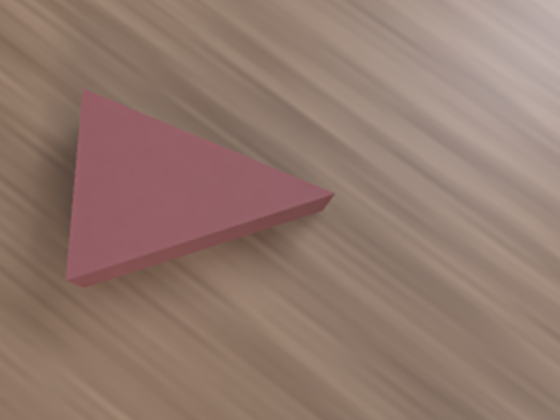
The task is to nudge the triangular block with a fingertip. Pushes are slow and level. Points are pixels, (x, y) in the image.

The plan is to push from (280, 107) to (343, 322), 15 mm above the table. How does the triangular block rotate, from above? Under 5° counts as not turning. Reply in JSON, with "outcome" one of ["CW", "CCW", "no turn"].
{"outcome": "CW"}
